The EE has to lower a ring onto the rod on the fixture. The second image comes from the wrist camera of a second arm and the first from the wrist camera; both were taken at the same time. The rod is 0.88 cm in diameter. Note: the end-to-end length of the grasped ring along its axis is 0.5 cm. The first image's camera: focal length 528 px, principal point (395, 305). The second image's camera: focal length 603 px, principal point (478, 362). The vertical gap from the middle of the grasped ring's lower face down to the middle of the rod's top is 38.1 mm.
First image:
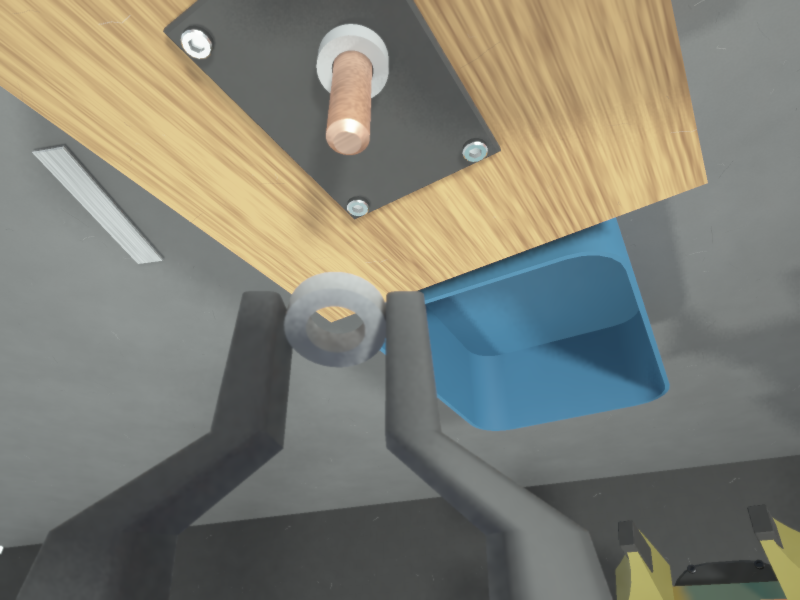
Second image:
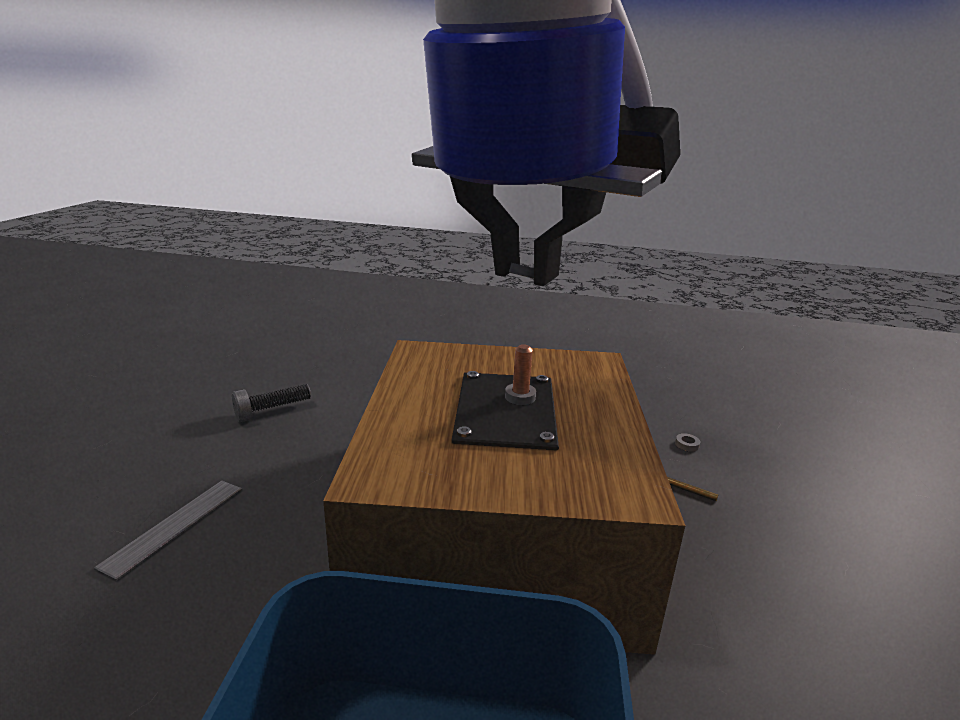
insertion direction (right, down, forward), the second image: [-0.04, 0.90, 0.42]
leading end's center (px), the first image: (338, 311)
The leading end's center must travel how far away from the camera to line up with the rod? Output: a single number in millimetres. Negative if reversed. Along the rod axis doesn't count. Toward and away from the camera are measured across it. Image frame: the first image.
-3.8
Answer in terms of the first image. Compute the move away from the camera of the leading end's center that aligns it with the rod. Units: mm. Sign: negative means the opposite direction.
-3.8
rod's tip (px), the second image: (524, 346)
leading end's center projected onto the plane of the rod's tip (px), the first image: (348, 157)
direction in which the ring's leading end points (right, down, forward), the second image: [-0.23, 0.96, 0.17]
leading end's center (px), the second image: (525, 276)
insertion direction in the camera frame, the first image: [0.00, -0.83, 0.56]
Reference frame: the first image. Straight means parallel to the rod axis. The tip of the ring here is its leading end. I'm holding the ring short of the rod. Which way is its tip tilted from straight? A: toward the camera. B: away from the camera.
B
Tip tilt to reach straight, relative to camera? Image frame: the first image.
19° toward the camera.
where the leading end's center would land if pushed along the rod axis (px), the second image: (520, 348)
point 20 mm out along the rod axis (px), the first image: (342, 215)
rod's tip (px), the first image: (347, 142)
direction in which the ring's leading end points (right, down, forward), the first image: [-0.01, -0.60, 0.80]
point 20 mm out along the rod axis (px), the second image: (527, 309)
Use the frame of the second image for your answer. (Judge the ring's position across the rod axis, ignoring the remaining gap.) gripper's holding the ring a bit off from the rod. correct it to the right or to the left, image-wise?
to the right
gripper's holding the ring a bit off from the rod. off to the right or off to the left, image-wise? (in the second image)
to the left
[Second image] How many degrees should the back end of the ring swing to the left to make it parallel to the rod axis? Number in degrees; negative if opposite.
10
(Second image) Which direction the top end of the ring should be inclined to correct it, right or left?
It should be inclined to the left.
